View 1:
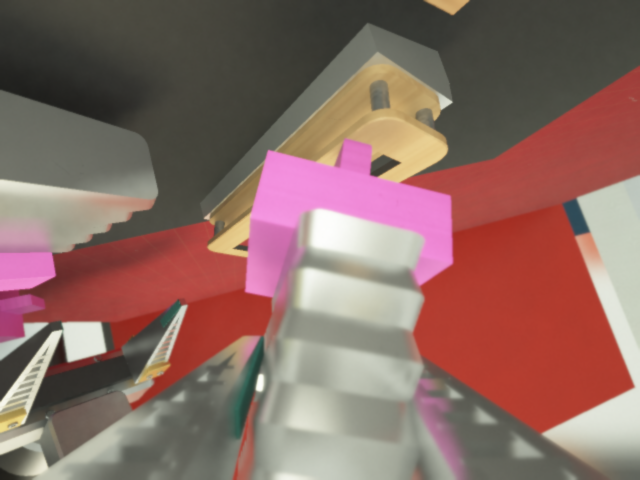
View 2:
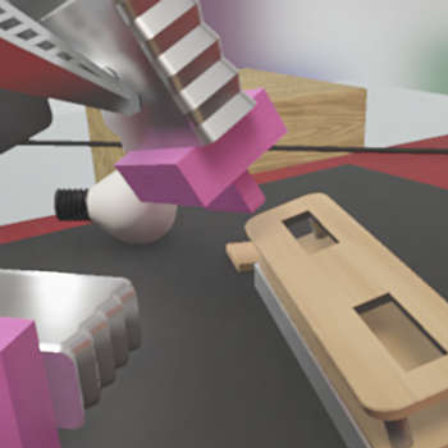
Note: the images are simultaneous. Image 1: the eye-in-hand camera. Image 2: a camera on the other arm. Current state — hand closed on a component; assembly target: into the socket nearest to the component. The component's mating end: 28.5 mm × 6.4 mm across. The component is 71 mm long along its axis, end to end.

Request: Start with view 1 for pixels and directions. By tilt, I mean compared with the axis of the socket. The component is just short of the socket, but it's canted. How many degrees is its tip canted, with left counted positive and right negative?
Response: -9°

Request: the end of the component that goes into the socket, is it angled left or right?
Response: right

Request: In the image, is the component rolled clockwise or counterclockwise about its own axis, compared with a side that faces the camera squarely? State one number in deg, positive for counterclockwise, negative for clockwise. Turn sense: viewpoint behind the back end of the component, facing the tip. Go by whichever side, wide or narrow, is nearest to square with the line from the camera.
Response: -10

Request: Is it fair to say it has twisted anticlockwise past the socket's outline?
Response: Yes

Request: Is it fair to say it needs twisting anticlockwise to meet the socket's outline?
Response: No

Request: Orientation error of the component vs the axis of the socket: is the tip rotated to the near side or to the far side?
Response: Far side

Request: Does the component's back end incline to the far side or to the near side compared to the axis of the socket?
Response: Near side

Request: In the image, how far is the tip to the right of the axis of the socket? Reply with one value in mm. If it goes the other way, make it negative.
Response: -3

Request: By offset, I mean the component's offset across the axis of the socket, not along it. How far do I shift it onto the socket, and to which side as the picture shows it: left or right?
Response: 3 mm to the right

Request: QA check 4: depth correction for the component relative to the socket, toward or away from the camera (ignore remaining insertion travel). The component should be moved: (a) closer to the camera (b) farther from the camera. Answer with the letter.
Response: b

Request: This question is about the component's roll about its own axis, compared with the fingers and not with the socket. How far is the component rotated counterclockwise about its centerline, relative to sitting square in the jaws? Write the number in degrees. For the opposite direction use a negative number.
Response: -11

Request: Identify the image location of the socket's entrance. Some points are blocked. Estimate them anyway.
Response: (353, 180)

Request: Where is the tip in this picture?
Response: (342, 176)

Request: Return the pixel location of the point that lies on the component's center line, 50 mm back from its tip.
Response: (312, 386)

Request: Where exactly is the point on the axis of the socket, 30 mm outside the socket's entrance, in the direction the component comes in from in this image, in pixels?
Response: (359, 270)

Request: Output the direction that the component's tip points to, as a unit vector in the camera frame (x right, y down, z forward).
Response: [0.14, -0.88, 0.45]

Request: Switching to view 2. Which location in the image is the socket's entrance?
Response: (308, 231)

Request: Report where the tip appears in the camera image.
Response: (234, 205)

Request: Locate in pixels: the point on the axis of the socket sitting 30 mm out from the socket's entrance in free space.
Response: (279, 138)

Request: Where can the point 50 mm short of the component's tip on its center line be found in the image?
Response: (140, 60)

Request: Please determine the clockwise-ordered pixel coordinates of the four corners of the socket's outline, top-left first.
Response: (280, 220), (308, 209), (340, 242), (308, 255)

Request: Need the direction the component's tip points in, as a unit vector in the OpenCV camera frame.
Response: [0.47, 0.69, 0.55]

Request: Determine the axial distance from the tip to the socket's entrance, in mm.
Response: 11 mm

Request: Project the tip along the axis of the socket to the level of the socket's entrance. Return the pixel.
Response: (246, 236)

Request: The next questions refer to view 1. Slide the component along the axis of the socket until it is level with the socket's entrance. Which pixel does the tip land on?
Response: (339, 139)

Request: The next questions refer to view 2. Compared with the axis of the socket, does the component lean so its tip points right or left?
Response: Right

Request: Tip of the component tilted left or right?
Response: Right
